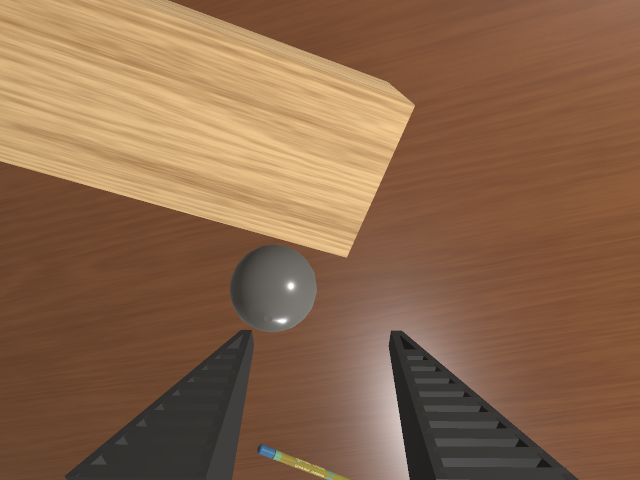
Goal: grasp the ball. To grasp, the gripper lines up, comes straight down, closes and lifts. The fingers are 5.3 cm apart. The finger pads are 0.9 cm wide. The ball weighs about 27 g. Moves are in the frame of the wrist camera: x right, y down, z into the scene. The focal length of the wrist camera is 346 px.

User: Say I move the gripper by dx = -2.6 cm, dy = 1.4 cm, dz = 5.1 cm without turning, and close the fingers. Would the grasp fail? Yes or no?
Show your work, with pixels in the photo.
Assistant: Open fingertips: [222, 336] and [321, 336]
Their height above the table: 3.1 cm
Way in: clear.
Between the pads: nothing. They close 0.2 cm to the side of it.
Answer: Yes
